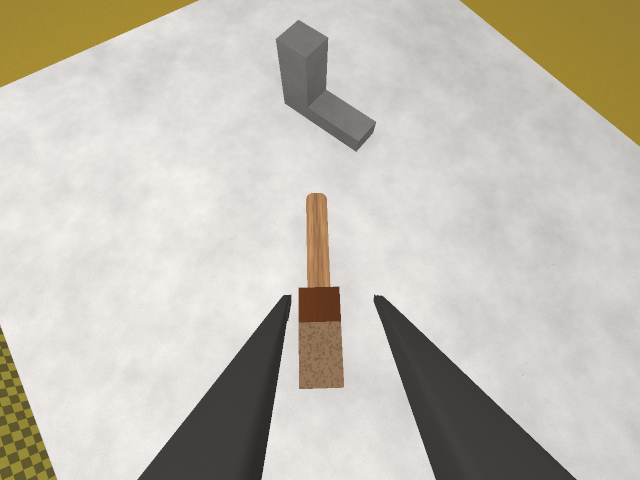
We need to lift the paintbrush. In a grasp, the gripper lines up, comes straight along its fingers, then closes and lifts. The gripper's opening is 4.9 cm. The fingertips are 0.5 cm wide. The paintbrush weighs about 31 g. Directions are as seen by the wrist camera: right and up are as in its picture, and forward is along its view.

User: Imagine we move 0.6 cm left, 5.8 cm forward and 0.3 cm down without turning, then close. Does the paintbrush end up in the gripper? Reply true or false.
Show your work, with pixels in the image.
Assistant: Open fingertips: (290, 286) and (351, 287)
Their height above the table: 0.6 cm
Way in: clear.
The fingers overlap it by 1.1 cm from their tips.
Width at the pads: 3.1 cm
Once gripped, the pads press on it head-on.
Weight: about 31 g
Center of mass: (318, 291)
The pads can hold that.
Answer: true
